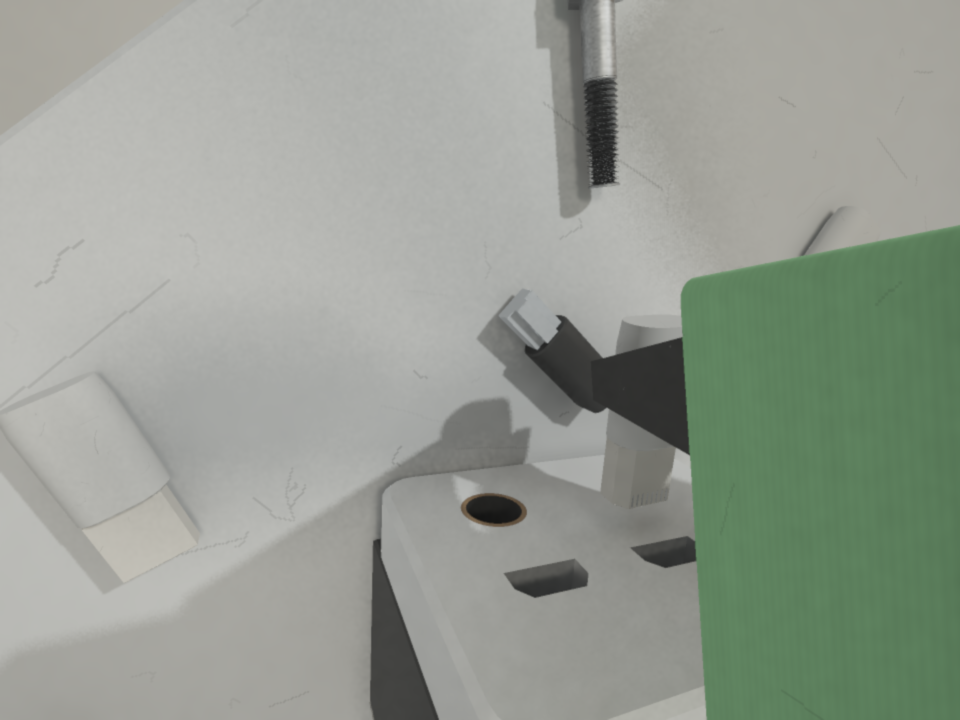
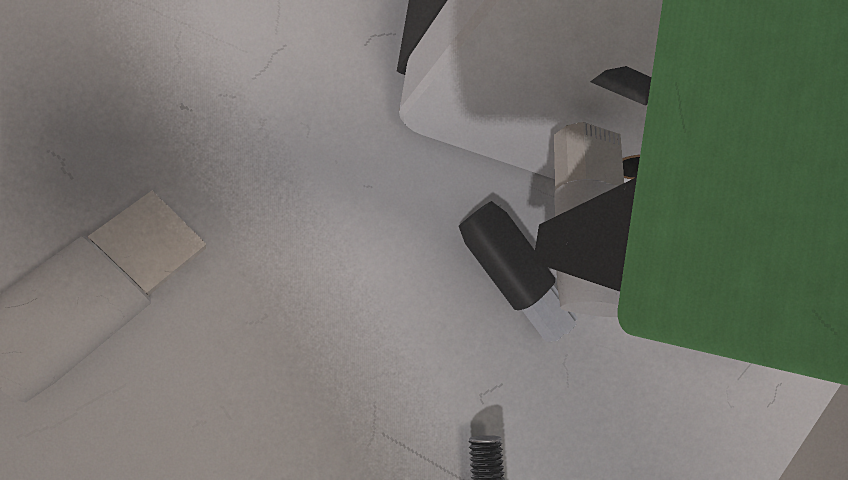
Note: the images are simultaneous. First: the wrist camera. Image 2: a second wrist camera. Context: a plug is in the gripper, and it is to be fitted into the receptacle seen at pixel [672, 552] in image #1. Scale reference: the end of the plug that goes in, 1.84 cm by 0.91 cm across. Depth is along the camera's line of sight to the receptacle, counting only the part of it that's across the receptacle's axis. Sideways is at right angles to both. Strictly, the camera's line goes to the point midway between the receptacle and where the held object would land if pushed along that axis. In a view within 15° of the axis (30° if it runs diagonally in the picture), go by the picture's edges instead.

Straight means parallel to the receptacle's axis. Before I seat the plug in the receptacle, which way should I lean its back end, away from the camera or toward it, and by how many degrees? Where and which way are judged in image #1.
Away from the camera, by 5 degrees.

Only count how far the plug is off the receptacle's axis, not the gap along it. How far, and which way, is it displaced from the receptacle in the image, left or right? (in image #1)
10.6 mm left

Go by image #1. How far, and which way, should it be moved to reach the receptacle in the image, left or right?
10.6 mm right

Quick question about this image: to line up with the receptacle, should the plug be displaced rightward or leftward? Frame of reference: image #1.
It should be displaced rightward.

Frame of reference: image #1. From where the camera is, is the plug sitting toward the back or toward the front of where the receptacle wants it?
back

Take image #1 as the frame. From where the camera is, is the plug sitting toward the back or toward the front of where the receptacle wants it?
back
